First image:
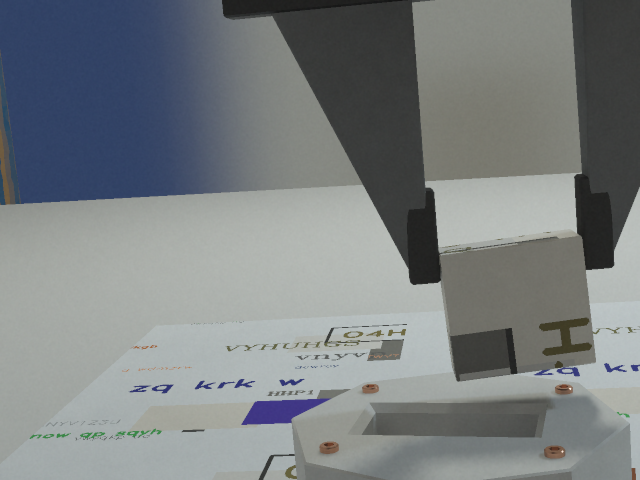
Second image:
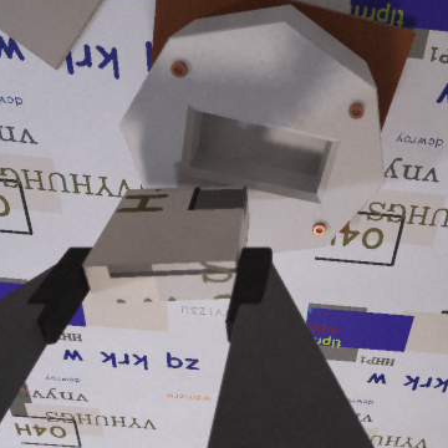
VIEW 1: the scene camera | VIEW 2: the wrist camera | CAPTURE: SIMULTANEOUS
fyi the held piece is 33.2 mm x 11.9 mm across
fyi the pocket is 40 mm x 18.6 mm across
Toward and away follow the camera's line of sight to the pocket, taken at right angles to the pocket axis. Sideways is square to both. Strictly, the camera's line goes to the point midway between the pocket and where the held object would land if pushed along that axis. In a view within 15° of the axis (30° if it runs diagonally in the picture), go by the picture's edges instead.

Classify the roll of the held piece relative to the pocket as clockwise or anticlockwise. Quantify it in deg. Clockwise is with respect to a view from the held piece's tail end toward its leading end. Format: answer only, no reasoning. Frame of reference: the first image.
anticlockwise, 14 degrees
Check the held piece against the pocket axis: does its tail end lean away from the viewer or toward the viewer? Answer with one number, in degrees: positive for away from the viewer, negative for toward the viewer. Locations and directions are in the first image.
+1
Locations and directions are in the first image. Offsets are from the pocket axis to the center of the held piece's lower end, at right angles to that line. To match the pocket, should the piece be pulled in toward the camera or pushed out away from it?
Pulled in
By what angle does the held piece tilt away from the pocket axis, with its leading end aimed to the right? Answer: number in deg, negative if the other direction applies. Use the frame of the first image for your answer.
+4
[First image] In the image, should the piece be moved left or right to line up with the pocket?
Left
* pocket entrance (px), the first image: [449, 418]
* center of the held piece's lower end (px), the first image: [522, 366]
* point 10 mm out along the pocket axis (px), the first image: [446, 377]
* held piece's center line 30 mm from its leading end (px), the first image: [507, 245]
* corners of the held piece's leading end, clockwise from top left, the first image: [452, 368], [585, 350], [596, 363], [456, 382]
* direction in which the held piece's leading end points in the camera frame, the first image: [0.15, 0.98, 0.15]
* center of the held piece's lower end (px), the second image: [190, 204]
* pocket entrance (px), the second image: [258, 157]
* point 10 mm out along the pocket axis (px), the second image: [254, 174]
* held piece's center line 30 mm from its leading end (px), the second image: [165, 280]
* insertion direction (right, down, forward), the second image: [0.01, -0.44, 0.90]
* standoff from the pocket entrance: 8.0 mm
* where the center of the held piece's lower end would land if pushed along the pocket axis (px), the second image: [197, 189]
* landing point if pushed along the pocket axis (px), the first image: [524, 397]
